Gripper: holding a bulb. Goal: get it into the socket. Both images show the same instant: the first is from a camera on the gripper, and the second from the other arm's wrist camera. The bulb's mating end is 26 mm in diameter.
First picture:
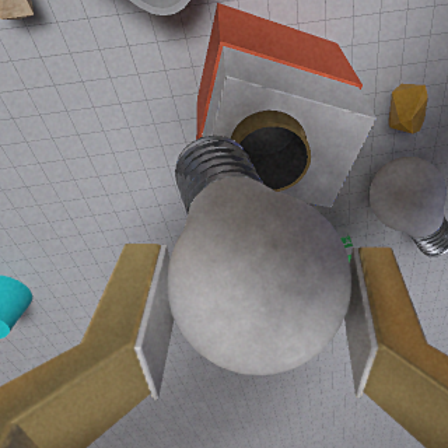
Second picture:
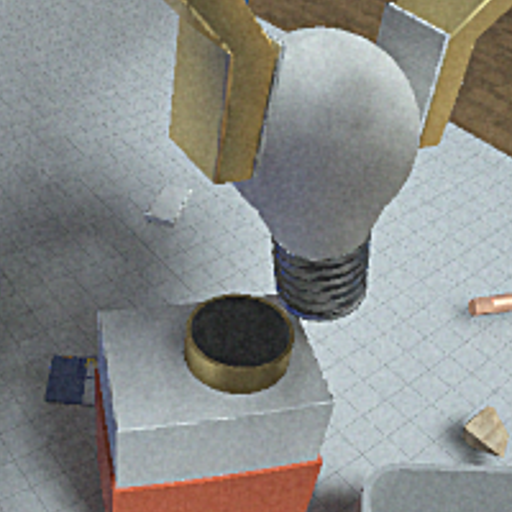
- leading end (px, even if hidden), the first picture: x=212, y=168
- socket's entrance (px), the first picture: x=271, y=160
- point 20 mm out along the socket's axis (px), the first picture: x=277, y=192
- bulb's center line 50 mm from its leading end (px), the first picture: x=255, y=268
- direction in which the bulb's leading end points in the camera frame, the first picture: [-0.35, -0.66, 0.67]
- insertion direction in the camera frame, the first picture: [-0.15, -0.70, 0.70]
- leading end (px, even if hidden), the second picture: x=321, y=287
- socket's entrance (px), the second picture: x=240, y=330
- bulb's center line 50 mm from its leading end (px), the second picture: x=319, y=146
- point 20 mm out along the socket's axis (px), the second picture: x=248, y=276
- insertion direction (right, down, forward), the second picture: [-0.02, 0.87, 0.49]
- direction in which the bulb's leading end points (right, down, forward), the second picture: [0.17, 0.80, 0.57]
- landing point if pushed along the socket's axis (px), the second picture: x=314, y=317
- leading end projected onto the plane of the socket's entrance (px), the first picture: x=211, y=149

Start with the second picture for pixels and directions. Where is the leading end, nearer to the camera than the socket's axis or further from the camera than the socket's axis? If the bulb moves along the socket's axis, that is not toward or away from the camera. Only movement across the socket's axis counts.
further

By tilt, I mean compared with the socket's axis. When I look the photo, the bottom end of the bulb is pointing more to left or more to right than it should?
right

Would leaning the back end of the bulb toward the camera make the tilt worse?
Yes
